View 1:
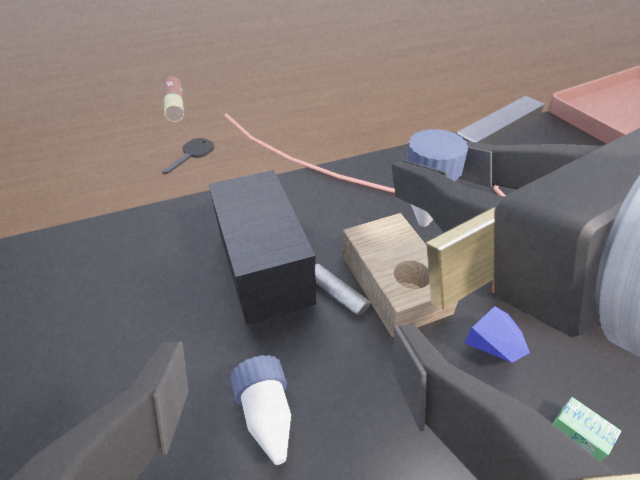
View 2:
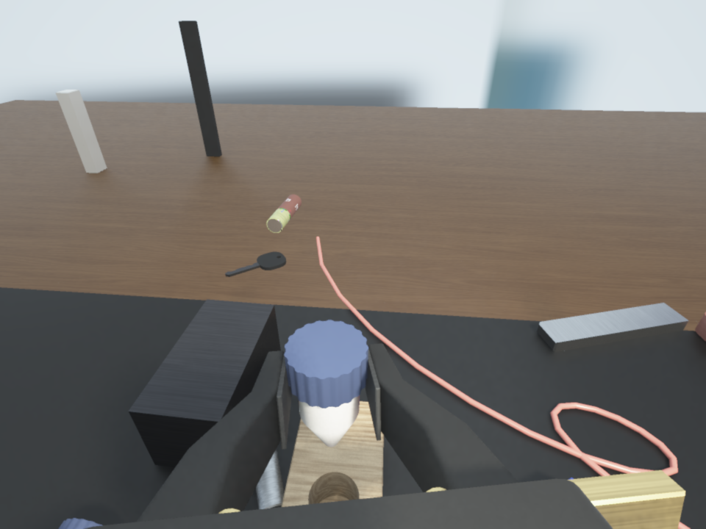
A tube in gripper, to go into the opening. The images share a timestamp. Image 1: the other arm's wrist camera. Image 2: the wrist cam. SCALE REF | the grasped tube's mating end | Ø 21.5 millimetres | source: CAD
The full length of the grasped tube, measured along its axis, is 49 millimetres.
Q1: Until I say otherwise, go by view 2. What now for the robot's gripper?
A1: It's lined up and straight, so slide it straight in.
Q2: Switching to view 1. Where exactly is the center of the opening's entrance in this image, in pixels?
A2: (412, 274)
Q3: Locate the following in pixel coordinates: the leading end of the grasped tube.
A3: (423, 223)
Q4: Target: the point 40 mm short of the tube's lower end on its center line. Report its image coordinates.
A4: (435, 159)
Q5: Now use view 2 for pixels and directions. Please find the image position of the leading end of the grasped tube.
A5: (331, 440)
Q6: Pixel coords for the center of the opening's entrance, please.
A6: (333, 497)
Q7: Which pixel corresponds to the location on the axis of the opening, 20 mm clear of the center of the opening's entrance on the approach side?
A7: (332, 472)
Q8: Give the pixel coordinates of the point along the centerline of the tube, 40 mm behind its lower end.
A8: (327, 365)
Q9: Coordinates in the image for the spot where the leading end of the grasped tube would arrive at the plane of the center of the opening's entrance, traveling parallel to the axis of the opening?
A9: (334, 496)
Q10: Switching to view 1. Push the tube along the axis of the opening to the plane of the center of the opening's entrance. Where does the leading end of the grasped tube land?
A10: (412, 273)
